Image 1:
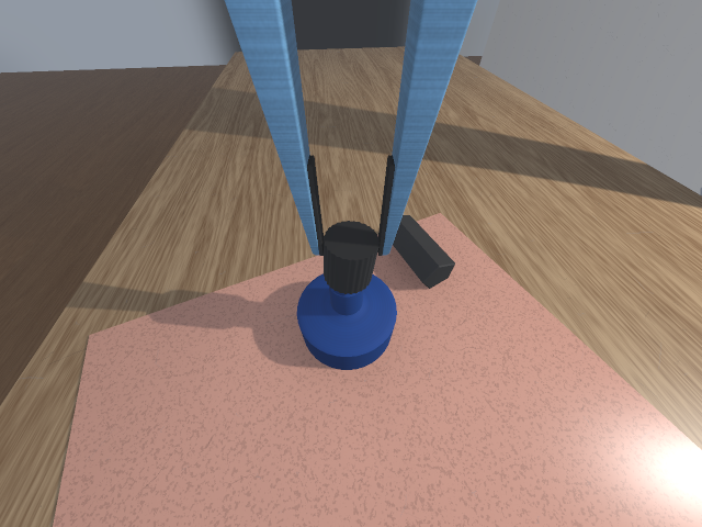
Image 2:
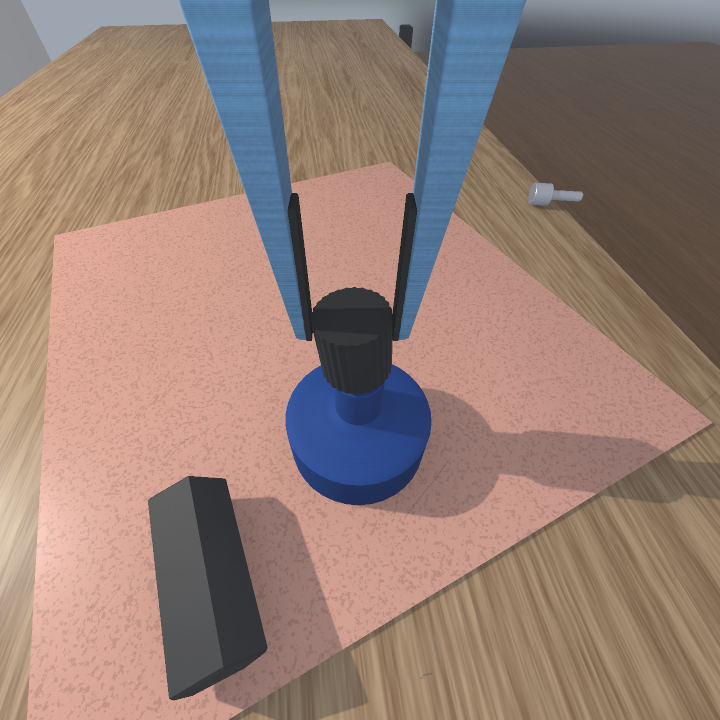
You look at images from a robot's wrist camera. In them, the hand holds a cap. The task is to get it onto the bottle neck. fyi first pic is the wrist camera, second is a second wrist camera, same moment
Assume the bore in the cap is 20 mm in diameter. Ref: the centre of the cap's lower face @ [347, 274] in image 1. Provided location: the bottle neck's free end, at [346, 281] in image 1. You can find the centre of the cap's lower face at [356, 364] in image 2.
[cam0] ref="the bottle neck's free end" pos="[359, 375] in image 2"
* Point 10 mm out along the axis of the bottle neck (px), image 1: [346, 269]
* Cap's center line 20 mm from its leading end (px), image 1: [351, 245]
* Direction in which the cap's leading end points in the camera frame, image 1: [-0.08, 0.64, 0.76]
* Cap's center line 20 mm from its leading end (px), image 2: [352, 324]
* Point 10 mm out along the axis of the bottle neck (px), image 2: [359, 357]
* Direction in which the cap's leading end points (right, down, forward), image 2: [0.08, 0.63, 0.78]
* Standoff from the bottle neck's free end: 6 mm
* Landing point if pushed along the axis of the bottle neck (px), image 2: [356, 375]
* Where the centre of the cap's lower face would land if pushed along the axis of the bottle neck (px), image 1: [347, 281]

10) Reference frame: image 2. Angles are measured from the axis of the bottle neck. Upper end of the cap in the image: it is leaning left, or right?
left

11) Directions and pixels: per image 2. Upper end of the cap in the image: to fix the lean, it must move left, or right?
right

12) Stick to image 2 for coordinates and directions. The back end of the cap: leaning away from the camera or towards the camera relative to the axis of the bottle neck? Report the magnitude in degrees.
Towards, 0.7°

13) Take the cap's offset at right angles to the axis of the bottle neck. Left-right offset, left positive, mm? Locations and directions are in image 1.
-1 mm

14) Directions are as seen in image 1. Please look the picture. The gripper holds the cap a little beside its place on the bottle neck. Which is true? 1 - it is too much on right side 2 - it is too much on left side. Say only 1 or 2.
1
